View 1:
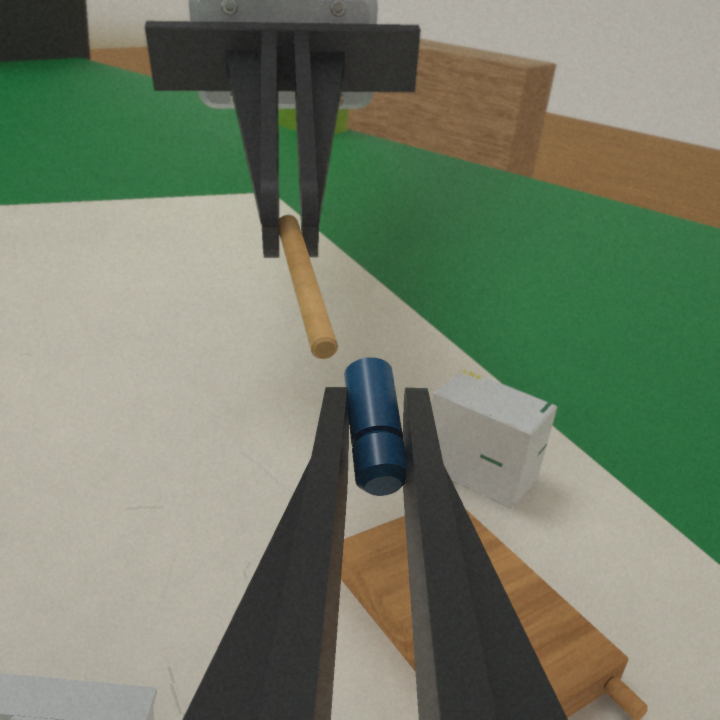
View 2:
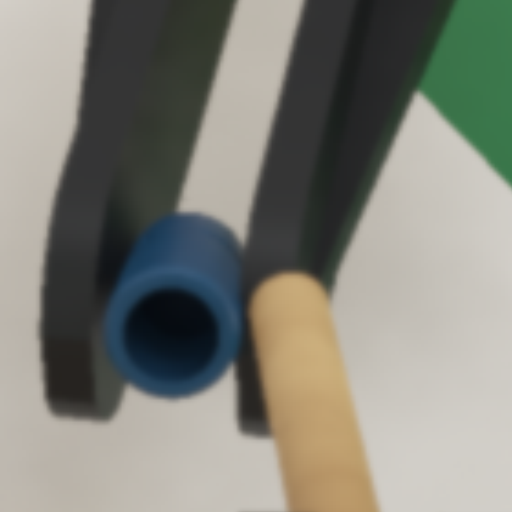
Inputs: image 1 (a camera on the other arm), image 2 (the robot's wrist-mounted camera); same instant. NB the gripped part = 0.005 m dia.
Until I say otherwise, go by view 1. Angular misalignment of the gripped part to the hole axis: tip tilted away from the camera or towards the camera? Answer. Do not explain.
Towards
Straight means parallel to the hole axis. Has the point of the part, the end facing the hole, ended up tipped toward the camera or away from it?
Toward the camera
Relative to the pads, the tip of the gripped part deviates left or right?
Right
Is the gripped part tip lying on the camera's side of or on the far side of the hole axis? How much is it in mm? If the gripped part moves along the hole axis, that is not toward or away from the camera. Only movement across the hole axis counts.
3.5 mm to the camera's side
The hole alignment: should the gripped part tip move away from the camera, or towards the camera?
Away
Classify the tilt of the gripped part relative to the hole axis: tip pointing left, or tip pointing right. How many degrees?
7 degrees right
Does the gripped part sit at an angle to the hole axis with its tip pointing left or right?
Right
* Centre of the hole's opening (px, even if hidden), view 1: x=368, y=371
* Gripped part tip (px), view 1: x=324, y=349
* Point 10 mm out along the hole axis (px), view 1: x=362, y=331
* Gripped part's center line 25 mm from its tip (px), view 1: x=304, y=280
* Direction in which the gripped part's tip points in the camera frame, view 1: [0.21, 0.59, -0.78]
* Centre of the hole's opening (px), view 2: x=171, y=335
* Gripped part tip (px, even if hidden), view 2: x=289, y=306
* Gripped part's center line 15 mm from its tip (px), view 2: x=311, y=409
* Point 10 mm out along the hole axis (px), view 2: x=161, y=368
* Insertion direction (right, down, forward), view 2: [-0.02, -0.23, 0.97]
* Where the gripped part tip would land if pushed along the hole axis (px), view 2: x=290, y=296
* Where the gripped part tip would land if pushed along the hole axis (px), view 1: x=326, y=363
